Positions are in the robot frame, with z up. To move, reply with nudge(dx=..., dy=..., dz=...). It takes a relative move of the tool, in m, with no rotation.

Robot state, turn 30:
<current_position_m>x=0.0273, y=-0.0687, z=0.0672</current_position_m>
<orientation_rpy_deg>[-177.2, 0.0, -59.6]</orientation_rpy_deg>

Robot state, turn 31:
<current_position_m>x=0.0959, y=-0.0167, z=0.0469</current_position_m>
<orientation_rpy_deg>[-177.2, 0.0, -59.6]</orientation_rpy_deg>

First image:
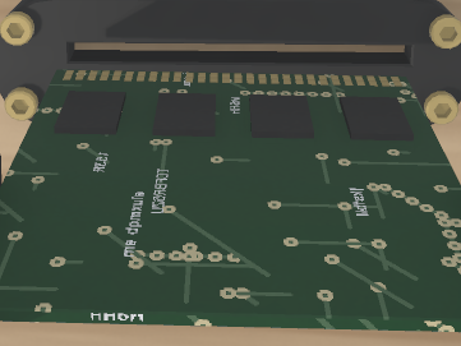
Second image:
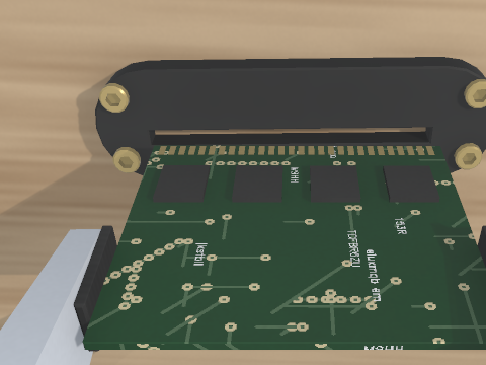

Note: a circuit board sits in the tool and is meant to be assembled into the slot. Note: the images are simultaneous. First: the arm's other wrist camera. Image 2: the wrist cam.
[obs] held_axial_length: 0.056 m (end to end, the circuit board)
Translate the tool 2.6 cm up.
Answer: nudge(dx=0.0000, dy=0.0000, dz=0.0260)
